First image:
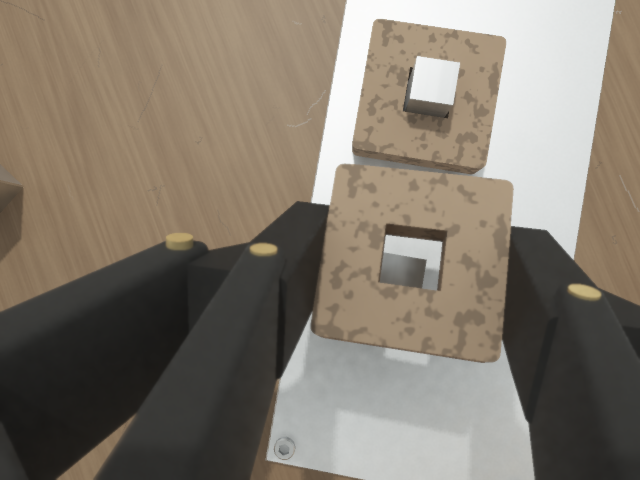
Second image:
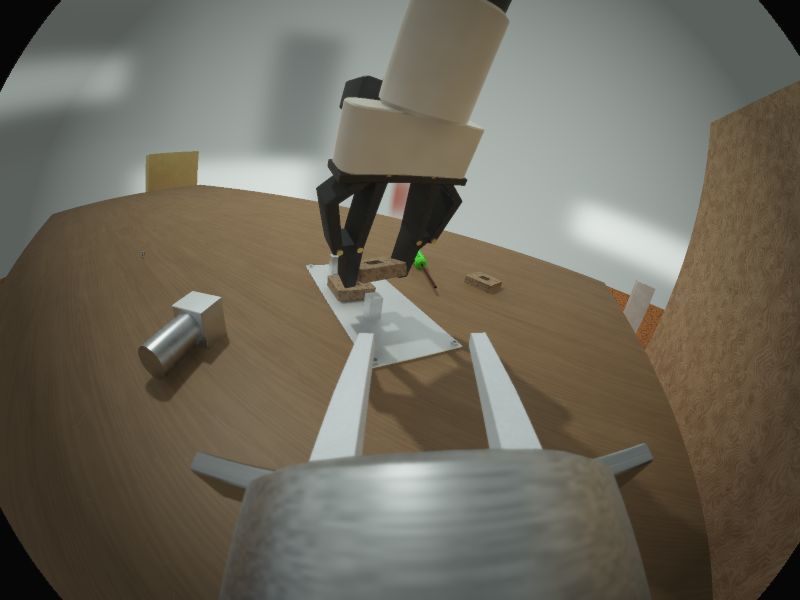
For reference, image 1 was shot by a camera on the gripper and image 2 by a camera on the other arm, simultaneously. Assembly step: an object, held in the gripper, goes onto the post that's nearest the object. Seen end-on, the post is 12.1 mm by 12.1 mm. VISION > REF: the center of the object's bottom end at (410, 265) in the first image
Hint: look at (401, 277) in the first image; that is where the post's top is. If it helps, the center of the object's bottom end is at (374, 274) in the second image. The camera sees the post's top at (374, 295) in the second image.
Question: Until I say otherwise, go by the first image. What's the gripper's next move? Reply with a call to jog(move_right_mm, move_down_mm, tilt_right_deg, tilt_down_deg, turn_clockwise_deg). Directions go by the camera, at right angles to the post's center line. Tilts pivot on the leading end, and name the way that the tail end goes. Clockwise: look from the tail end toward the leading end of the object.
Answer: jog(-0.3, 3.5, 4, 12, 2)
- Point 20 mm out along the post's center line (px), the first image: (410, 280)
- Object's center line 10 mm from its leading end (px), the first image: (412, 257)
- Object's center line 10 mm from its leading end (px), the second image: (374, 263)
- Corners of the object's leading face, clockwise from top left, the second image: (344, 274), (384, 267), (407, 275), (362, 283)
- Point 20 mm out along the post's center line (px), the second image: (376, 274)
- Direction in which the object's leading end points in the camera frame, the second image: [0.02, 0.95, 0.32]
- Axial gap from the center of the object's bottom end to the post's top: 18.2 mm
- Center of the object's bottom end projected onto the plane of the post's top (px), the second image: (372, 293)
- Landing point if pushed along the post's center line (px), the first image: (402, 264)
